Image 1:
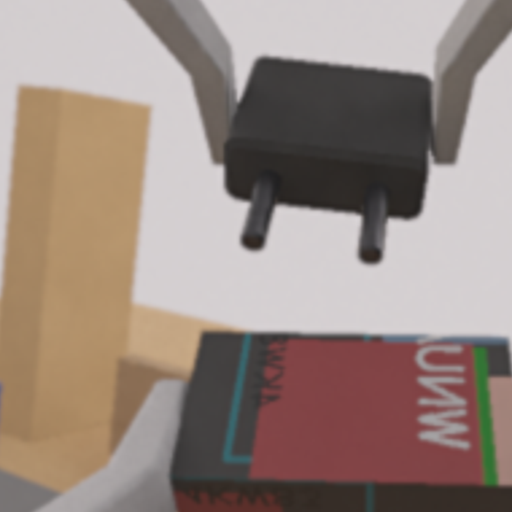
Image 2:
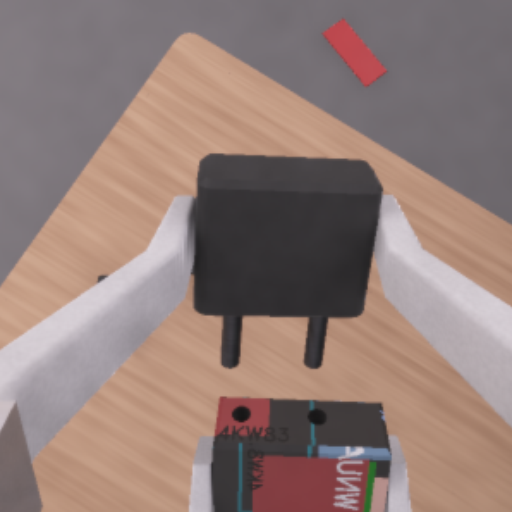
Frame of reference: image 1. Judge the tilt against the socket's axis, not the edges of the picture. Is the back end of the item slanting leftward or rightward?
It slants rightward.
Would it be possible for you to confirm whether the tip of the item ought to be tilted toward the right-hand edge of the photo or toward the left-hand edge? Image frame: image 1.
It ought to be tilted toward the right-hand edge.
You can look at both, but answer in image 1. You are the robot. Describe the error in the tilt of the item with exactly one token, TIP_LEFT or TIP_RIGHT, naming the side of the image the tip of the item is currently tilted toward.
TIP_LEFT
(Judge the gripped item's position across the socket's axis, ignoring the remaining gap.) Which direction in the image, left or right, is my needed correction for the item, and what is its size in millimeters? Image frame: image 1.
Right, 2.8 mm
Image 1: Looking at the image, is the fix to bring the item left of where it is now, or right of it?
The fix is to bring it right.
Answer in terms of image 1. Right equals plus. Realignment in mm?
2.8 mm
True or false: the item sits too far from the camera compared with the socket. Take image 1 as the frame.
False
